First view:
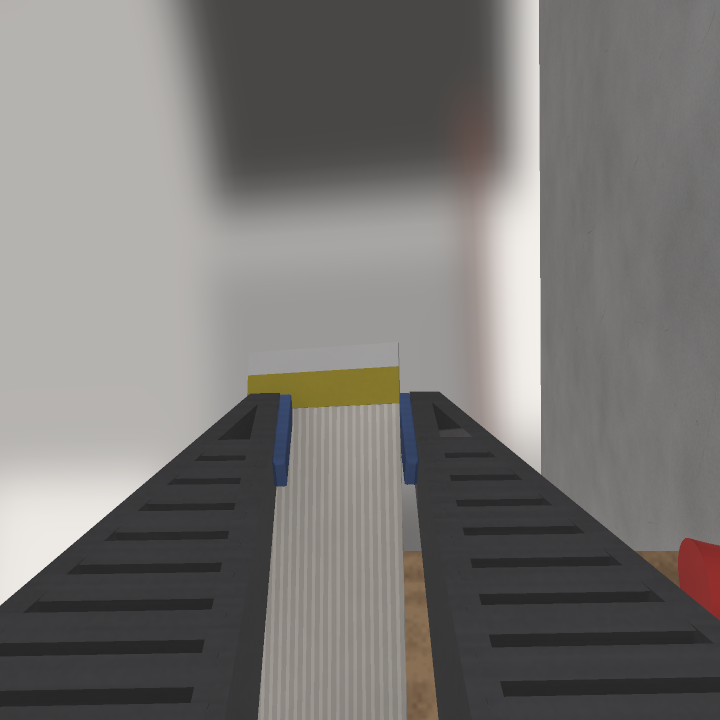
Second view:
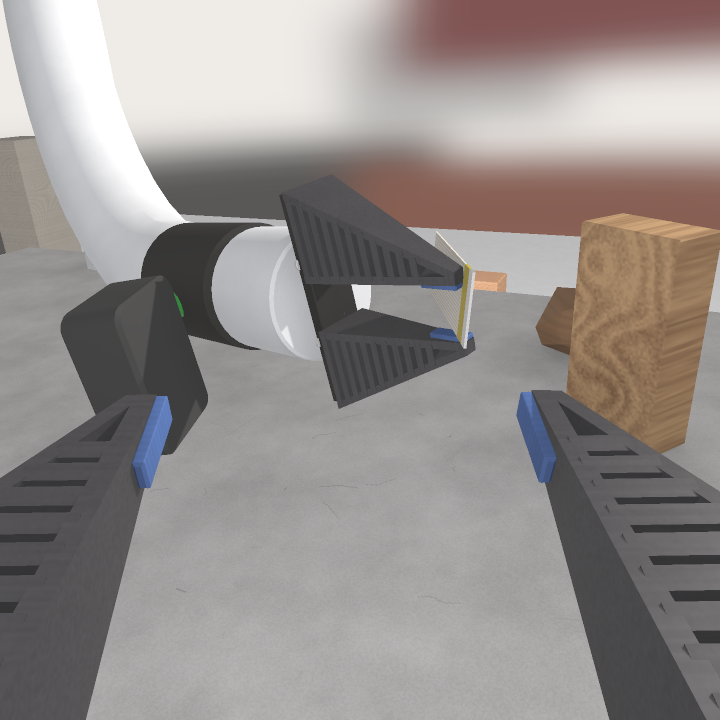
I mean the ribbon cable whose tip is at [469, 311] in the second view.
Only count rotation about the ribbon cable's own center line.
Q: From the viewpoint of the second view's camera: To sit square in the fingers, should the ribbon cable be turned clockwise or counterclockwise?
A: counterclockwise
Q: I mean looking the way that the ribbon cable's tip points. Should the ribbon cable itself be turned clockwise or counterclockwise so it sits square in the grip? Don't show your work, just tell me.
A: clockwise
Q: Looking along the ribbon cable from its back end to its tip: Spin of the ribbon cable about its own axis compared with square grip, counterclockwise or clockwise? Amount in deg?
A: counterclockwise, 15.0 degrees
